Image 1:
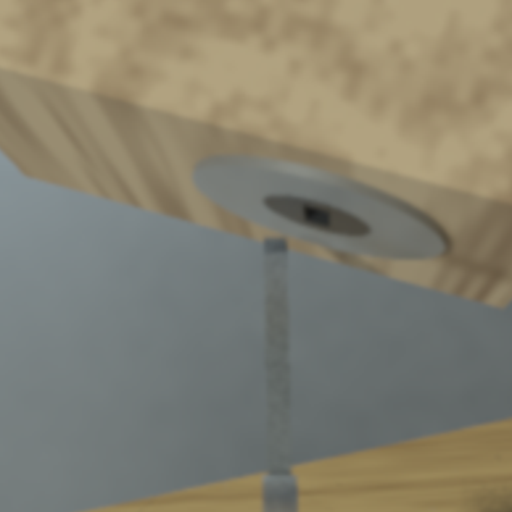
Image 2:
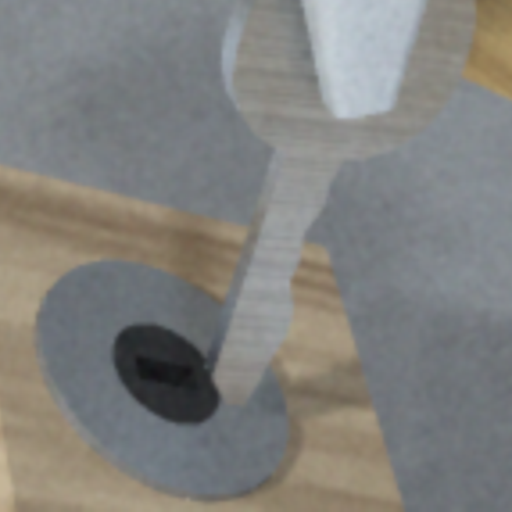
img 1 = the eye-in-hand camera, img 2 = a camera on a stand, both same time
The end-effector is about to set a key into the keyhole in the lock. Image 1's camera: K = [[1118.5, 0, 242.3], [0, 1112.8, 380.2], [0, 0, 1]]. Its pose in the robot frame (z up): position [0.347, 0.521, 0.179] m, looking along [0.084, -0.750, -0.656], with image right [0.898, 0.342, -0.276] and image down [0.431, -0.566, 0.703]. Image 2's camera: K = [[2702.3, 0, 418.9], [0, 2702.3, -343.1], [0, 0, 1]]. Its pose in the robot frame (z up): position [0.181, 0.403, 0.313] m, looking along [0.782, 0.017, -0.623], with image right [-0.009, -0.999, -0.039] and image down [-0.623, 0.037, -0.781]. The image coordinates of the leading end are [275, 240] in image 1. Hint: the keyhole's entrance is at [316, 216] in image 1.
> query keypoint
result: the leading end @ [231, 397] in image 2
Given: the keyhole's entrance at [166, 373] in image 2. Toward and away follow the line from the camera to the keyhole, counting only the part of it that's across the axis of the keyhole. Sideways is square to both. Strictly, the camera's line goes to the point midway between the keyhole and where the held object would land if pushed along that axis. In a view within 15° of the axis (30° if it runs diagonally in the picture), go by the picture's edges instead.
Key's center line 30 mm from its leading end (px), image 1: [279, 485]
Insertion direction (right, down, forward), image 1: [0.29, -0.95, 0.08]
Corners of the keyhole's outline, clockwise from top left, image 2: [133, 355], [193, 368], [198, 391], [139, 378]
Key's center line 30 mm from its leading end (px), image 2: [315, 143]
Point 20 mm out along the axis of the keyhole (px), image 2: [266, 249]
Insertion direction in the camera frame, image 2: [-0.55, 0.74, 0.39]
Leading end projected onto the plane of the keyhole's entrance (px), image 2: [216, 415]
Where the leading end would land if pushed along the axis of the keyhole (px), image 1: [282, 217]
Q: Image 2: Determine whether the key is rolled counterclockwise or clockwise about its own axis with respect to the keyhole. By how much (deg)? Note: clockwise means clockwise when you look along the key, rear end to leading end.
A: Clockwise, 1°
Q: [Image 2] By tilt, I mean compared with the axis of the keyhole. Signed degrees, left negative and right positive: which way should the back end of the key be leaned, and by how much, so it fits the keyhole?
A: +19°
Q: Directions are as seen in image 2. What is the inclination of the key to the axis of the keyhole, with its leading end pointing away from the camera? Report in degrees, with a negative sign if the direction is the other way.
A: -7
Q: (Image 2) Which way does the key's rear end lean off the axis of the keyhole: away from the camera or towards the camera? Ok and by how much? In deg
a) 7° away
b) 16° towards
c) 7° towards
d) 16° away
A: a
